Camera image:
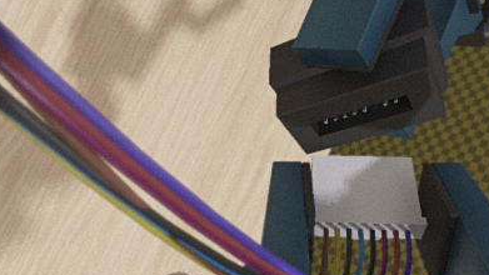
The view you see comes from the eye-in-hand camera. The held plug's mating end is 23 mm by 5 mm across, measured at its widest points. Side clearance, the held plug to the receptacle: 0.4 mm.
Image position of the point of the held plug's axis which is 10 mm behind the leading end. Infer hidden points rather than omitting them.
(363, 195)

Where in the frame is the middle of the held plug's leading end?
(360, 162)

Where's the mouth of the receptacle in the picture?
(360, 117)

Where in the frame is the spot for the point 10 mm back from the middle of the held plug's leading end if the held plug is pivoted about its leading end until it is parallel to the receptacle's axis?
(362, 198)

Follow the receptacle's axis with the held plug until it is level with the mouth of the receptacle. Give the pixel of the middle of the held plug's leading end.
(357, 130)

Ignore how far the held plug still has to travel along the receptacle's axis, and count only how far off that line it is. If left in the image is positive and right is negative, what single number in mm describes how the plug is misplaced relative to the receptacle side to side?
+1 mm

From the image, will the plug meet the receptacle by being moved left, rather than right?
No

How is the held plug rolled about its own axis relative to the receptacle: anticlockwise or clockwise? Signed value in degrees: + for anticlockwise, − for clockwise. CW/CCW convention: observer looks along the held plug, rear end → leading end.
-28

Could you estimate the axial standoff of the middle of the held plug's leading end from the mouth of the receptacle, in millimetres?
10 mm

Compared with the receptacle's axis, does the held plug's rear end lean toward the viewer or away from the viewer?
toward

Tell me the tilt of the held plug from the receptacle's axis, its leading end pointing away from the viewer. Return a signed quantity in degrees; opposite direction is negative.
7

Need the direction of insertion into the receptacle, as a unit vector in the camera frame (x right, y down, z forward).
[0.06, -0.87, 0.49]

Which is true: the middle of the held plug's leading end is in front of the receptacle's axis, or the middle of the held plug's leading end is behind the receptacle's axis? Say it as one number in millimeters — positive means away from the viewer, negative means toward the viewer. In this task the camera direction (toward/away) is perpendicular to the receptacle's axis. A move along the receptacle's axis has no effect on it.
5

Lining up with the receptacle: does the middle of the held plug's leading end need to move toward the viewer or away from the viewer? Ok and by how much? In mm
toward, 5 mm

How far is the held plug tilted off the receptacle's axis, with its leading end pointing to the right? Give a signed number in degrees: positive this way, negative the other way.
-1

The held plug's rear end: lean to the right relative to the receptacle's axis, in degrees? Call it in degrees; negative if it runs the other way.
1

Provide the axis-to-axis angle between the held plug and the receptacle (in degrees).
7°
